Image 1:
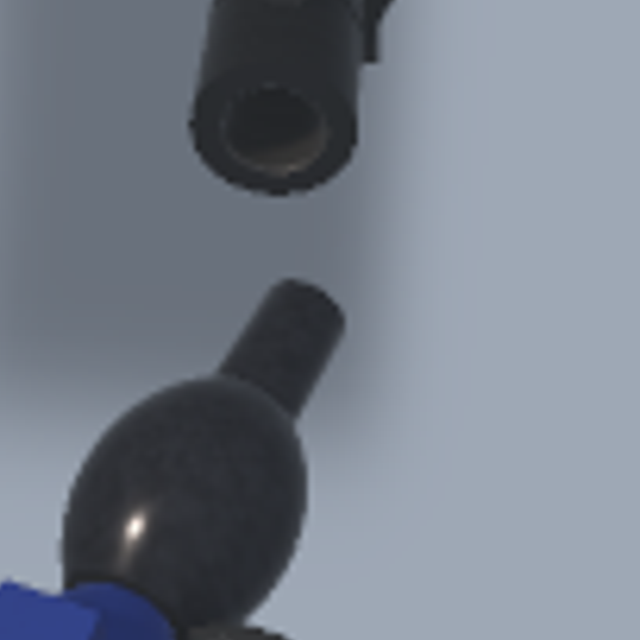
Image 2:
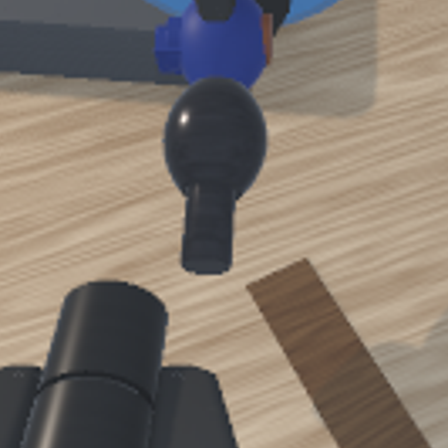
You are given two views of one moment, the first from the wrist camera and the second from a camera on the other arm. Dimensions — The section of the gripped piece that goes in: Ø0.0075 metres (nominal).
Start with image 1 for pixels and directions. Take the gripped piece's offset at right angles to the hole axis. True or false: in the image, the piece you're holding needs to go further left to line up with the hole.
True
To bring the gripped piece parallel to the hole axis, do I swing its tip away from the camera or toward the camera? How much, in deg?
Away, 4°
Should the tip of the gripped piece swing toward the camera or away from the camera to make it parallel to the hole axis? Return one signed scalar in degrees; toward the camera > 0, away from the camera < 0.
-4
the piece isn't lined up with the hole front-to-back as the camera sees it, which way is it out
back, away from the camera
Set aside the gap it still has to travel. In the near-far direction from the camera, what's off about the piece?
It's too far from the camera.
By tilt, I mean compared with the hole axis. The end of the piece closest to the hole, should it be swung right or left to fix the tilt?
It should be swung left.
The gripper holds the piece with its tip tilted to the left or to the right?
The tip is tilted to the right.
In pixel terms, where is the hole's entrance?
(274, 131)
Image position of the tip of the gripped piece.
(306, 312)
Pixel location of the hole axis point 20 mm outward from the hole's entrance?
(255, 303)
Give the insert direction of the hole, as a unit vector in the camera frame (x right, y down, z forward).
[-0.02, -0.64, 0.77]
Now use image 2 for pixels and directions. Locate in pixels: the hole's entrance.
(115, 314)
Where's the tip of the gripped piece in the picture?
(205, 267)
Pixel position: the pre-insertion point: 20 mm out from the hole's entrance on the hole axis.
(139, 205)
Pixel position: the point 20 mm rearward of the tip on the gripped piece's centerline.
(215, 144)
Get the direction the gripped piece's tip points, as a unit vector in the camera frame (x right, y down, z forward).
[-0.02, 0.87, -0.49]
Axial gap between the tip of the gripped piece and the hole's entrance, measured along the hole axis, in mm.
10.2 mm
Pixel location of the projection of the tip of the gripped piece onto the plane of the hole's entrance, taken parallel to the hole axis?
(199, 326)
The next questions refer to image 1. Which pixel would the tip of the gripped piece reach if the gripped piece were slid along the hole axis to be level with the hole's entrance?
(311, 228)
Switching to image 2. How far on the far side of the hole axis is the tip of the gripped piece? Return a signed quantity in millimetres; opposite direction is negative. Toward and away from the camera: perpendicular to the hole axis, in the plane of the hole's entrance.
0.3
